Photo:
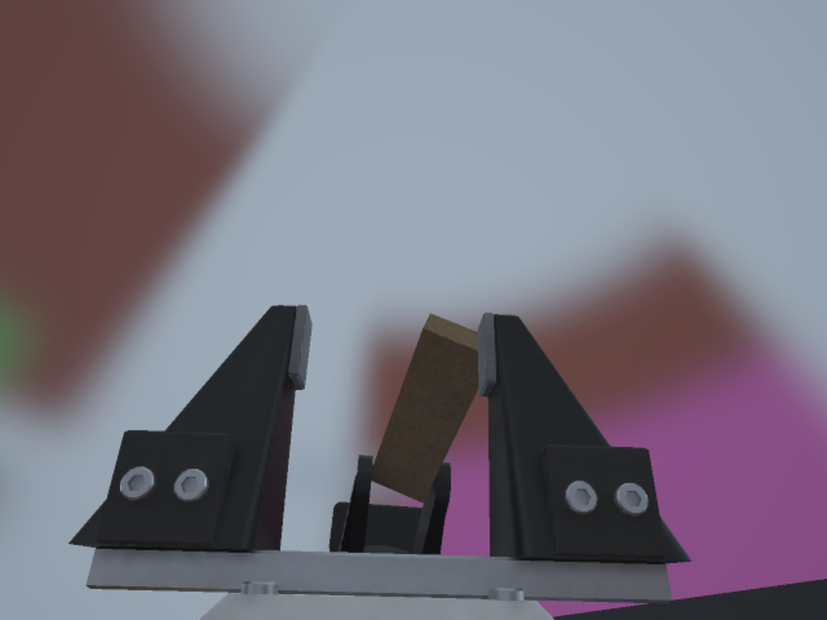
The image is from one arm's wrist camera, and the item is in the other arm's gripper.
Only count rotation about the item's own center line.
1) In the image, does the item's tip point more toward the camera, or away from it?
toward
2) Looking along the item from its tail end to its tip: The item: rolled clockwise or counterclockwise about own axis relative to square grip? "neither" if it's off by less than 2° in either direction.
counterclockwise
